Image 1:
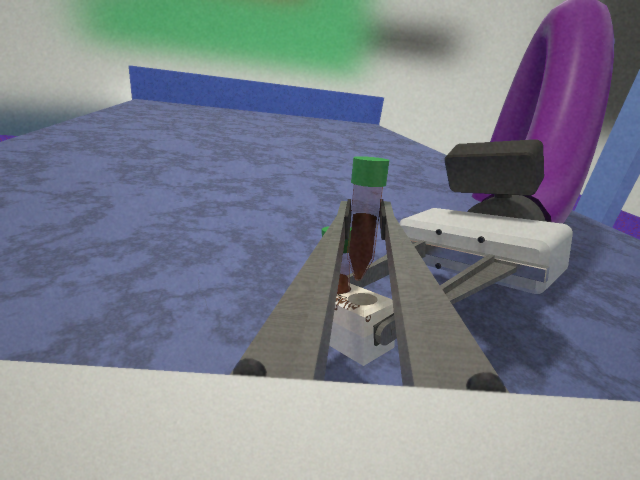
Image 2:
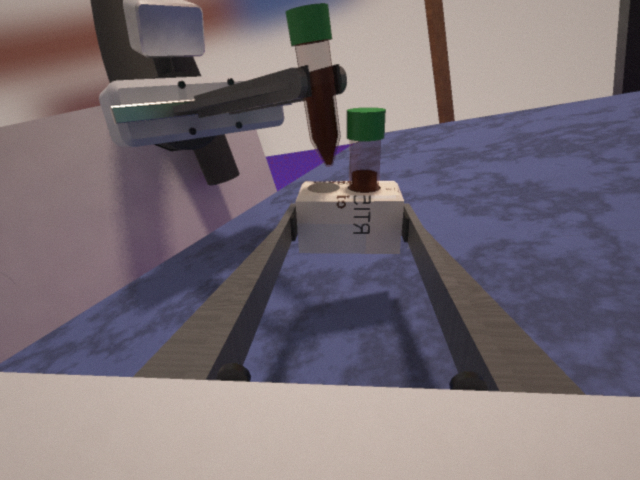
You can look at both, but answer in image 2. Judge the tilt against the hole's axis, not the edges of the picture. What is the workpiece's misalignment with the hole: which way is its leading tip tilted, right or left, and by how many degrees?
Right, 7 degrees
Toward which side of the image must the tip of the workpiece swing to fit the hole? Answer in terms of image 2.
Left
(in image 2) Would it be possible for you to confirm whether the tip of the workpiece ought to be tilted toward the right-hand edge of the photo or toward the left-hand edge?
It ought to be tilted toward the left-hand edge.
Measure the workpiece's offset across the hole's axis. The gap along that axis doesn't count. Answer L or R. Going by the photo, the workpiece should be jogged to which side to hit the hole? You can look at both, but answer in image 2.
L
